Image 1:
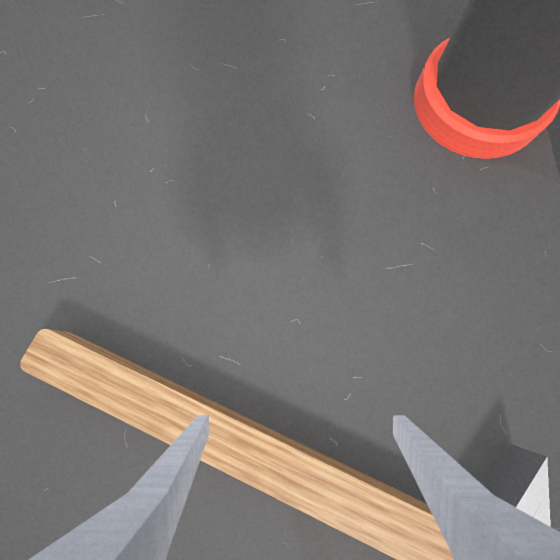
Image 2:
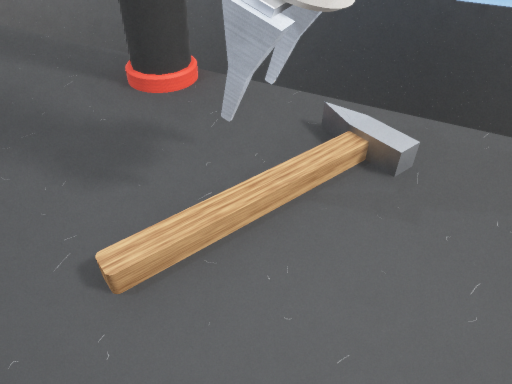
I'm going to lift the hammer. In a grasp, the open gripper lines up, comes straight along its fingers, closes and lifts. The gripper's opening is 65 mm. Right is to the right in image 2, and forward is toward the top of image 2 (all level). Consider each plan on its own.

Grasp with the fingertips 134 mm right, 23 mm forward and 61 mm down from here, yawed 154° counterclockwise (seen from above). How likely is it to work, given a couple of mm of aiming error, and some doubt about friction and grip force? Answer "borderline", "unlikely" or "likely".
likely

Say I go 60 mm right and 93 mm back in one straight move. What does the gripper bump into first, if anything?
Nothing
